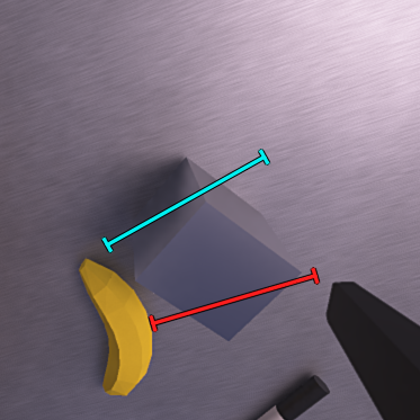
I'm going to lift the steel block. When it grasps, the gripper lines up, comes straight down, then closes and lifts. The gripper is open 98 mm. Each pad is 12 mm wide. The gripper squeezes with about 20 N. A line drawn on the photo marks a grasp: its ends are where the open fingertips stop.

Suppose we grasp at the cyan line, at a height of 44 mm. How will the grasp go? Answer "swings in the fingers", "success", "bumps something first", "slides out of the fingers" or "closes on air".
slides out of the fingers
